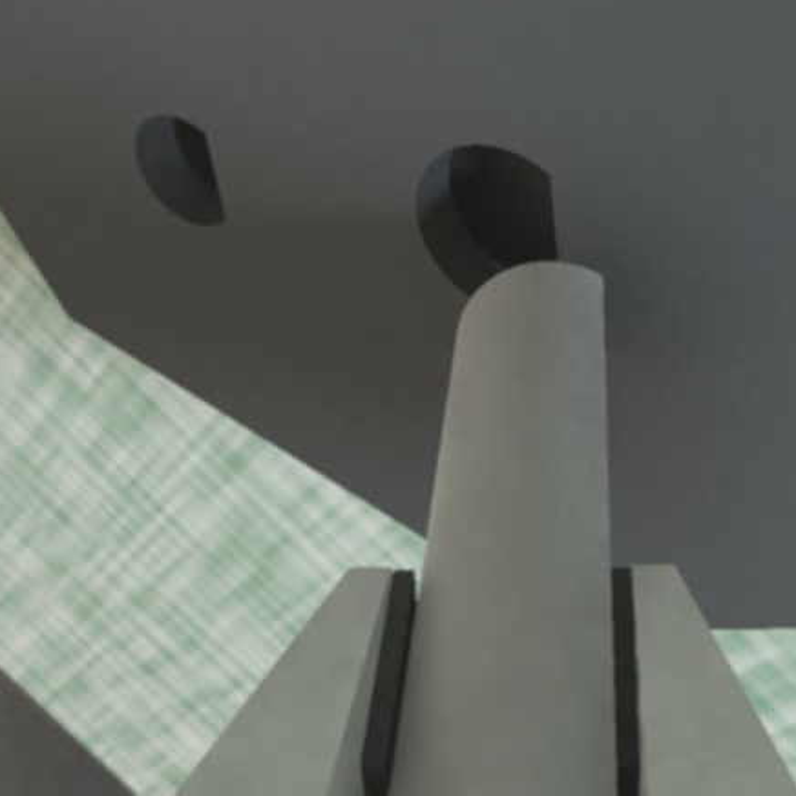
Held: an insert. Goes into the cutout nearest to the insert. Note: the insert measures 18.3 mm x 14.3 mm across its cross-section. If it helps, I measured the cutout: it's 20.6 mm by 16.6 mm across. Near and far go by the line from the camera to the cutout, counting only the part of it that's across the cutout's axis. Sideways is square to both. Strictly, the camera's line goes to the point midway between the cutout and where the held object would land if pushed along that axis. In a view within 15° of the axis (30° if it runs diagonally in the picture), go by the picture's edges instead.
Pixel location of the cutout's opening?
[501, 234]

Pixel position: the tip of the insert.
[550, 337]

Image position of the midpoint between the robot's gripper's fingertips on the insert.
[514, 619]

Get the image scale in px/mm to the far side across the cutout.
7.1

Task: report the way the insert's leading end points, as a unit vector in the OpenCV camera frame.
[0.01, -0.48, 0.88]

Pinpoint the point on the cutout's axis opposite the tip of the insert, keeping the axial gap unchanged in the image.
[468, 269]

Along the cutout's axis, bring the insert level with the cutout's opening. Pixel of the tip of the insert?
[580, 300]

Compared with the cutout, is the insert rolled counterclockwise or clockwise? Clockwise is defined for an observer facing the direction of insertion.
clockwise

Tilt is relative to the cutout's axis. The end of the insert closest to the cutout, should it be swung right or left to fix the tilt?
It should be swung right.

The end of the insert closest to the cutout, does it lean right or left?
It leans left.

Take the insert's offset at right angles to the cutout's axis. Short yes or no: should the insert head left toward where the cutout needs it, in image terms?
Yes

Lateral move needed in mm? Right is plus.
-10.6 mm

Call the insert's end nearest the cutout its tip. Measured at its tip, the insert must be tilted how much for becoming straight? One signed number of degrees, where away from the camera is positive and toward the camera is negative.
-20°

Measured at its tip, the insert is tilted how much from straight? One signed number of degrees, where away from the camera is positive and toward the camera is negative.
+20°
